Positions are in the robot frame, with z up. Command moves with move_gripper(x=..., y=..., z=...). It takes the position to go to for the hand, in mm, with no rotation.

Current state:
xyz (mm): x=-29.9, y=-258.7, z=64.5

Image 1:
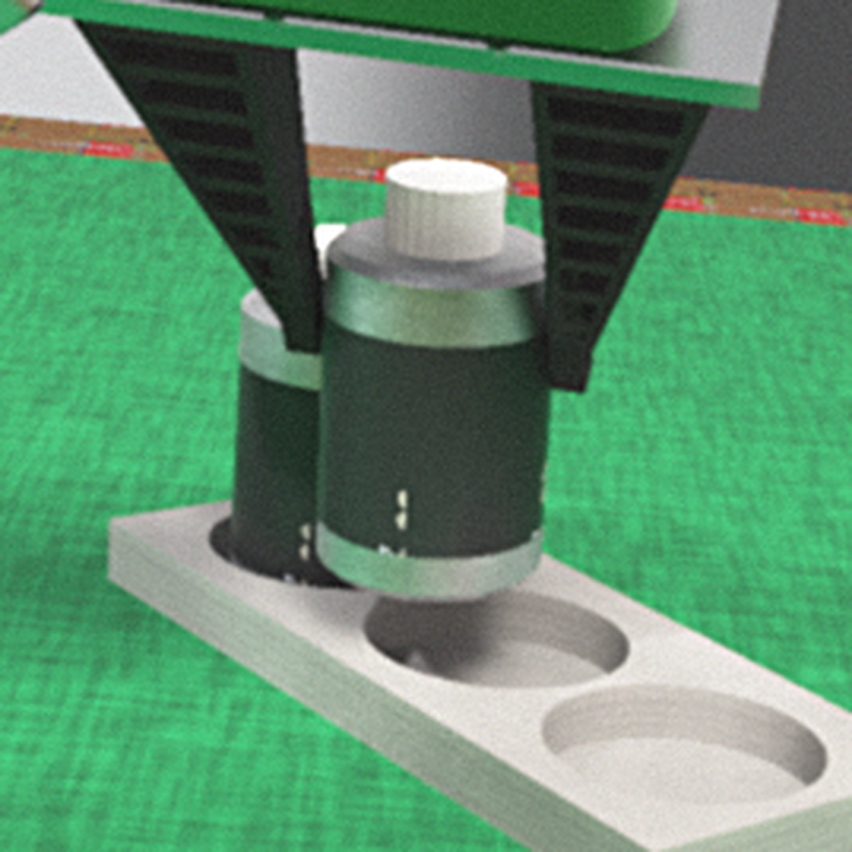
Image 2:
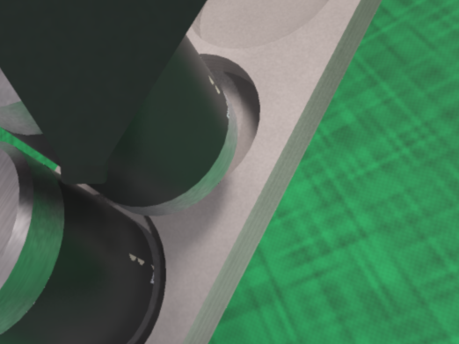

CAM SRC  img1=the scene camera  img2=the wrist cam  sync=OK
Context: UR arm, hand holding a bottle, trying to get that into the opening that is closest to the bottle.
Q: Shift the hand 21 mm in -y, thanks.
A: move_gripper(x=-29.9, y=-279.7, z=64.5)

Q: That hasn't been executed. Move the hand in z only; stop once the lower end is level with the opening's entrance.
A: move_gripper(x=-29.9, y=-258.7, z=52.0)
